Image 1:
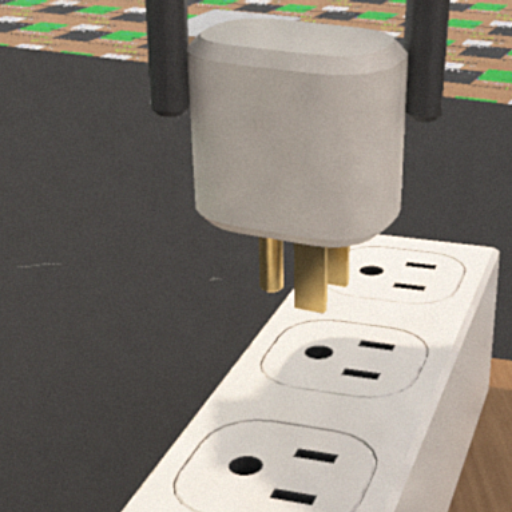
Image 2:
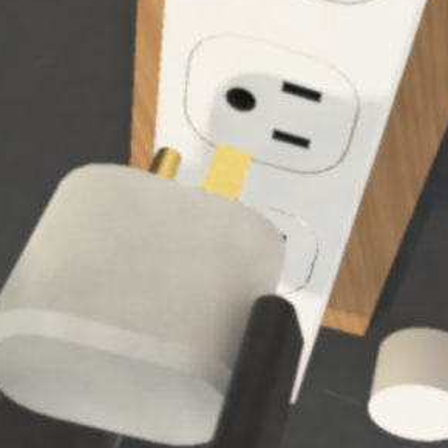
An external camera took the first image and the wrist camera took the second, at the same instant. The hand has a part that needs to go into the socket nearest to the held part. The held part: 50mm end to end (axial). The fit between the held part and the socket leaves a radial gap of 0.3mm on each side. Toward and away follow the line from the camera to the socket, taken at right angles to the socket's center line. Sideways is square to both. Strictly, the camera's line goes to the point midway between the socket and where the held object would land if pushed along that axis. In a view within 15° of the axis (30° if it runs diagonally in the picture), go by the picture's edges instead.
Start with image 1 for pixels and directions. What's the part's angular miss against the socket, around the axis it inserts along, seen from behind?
3.7 degrees clockwise

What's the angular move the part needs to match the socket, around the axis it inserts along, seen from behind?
3.7 degrees counterclockwise

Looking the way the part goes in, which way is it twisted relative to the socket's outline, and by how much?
Clockwise, 3.7°

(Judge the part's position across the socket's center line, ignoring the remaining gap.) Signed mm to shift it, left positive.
-10 mm

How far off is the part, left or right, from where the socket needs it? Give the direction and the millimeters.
10 mm left

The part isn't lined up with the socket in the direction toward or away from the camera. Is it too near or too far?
Too near

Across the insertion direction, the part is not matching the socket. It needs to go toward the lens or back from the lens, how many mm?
Back from the lens, 1 mm.
